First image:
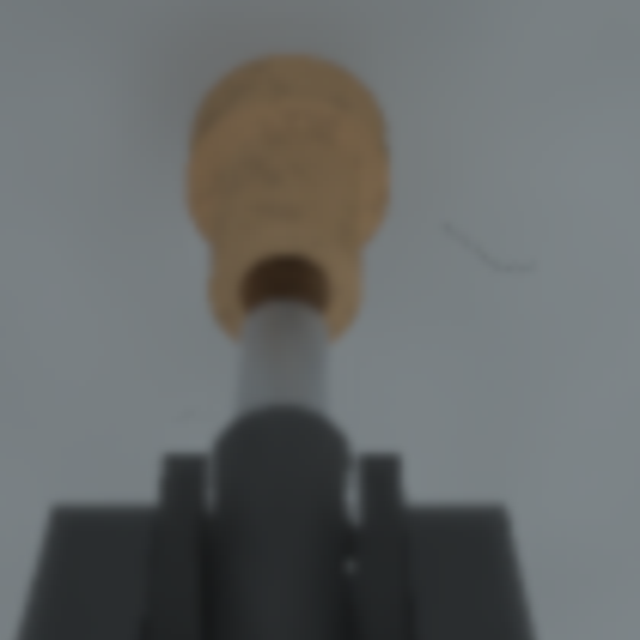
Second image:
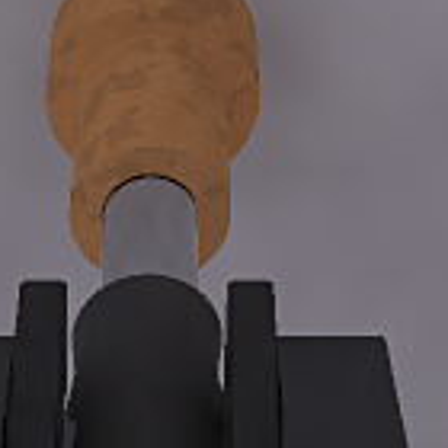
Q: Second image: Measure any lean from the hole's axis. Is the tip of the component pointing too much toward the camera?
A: No
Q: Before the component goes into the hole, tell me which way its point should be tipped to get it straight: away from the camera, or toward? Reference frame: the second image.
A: Toward
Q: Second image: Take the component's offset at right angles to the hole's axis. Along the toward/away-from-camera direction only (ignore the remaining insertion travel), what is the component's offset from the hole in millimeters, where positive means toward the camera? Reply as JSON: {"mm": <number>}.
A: {"mm": 1.5}
